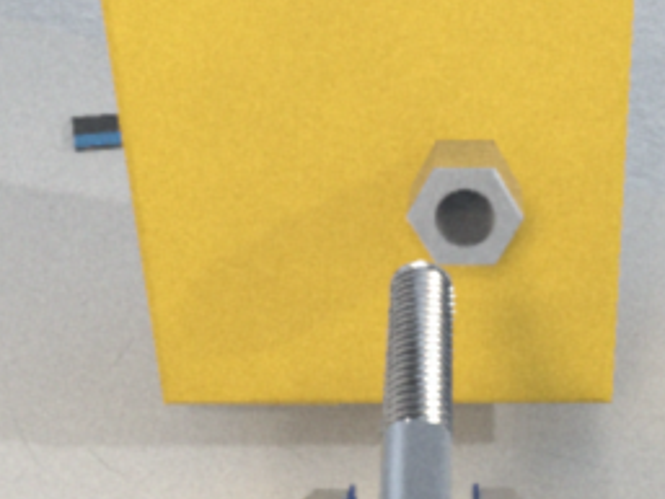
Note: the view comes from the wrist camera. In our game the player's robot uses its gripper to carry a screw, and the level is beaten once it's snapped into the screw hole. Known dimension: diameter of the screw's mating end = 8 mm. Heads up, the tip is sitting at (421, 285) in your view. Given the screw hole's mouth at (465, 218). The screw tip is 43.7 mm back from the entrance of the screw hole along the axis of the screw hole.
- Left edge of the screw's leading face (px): (390, 283)
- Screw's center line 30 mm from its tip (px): (416, 465)
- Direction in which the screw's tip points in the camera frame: [-0.03, -0.76, 0.65]
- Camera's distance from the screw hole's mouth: 20.6 cm
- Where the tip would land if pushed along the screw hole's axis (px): (432, 169)
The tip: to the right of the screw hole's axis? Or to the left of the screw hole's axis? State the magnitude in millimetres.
Left, 5 mm
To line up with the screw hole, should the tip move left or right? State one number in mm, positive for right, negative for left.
5
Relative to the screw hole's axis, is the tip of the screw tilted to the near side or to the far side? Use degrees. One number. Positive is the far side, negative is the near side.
-17
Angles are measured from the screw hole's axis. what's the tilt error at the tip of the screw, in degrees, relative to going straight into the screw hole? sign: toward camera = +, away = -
+17°
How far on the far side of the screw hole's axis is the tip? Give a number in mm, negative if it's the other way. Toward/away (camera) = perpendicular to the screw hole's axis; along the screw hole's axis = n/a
-7
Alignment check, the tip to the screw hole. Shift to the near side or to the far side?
Far side
